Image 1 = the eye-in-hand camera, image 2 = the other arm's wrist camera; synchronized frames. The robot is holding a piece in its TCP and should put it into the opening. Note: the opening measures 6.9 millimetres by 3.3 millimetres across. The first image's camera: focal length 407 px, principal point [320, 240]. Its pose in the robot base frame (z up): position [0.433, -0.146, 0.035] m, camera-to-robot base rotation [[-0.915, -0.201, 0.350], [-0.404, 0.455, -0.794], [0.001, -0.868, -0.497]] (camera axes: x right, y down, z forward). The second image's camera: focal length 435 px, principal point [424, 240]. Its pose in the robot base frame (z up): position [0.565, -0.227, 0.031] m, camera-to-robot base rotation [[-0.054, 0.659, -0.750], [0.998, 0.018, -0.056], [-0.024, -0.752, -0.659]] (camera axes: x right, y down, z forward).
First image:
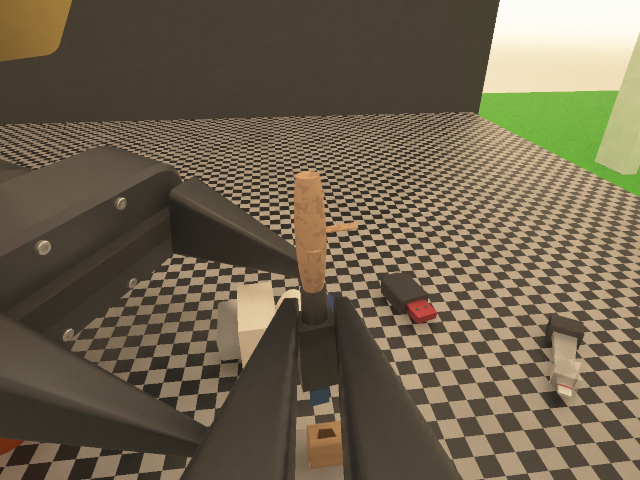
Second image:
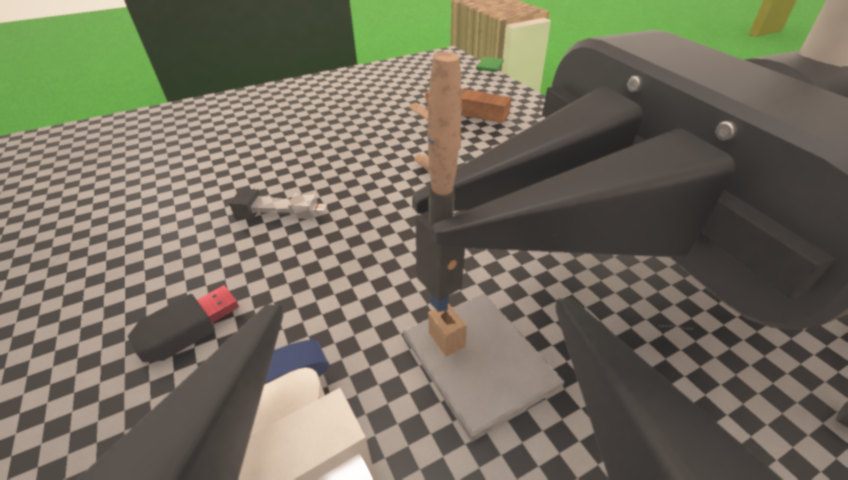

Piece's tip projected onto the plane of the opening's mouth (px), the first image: [319, 421]
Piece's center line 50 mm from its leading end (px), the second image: [442, 182]
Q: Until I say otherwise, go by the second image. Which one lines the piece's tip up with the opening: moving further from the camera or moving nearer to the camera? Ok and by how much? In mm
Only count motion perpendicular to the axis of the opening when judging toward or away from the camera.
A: Further, 3.8 mm
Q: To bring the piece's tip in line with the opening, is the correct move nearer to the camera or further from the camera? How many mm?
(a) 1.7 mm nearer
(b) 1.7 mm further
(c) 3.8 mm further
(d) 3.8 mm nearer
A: c
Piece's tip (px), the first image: [319, 400]
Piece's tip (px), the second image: [438, 306]
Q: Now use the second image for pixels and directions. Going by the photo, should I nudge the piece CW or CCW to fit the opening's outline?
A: Nudge it 5.9° CW.
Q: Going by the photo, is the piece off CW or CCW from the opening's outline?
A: It's off 5.9° CCW.
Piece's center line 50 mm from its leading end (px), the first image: [312, 281]
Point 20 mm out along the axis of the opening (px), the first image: [326, 393]
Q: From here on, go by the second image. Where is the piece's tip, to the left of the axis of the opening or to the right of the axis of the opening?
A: Left
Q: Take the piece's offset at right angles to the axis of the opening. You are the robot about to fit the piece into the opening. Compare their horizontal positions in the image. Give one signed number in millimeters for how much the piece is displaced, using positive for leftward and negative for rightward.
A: +3.2 mm
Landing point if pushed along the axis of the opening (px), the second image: [438, 326]
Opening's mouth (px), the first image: [325, 433]
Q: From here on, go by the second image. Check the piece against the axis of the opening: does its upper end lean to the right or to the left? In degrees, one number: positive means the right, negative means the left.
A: 1.4
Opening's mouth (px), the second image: [447, 318]
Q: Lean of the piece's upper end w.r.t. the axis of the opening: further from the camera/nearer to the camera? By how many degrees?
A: Nearer, 1.5°
